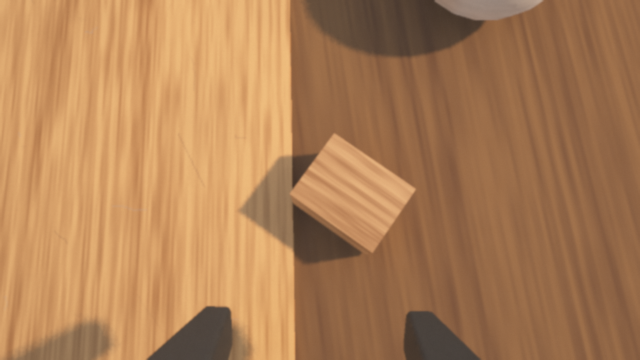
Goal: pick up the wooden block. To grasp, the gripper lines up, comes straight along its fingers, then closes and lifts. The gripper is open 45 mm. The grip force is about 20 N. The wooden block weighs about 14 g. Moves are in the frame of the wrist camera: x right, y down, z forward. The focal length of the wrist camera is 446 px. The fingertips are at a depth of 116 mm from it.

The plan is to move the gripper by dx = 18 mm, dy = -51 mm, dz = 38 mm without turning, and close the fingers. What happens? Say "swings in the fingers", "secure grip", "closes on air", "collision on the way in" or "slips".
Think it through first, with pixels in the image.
Open fingertips: [305, 144] and [435, 146]
Their height above the table: 32 mm
Way in: clear.
Between the pads: nothing. They close 6 mm short of it.
Answer: closes on air

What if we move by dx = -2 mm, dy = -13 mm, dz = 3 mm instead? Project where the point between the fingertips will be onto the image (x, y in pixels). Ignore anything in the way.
[309, 274]

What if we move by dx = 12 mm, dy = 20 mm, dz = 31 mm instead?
[356, 357]
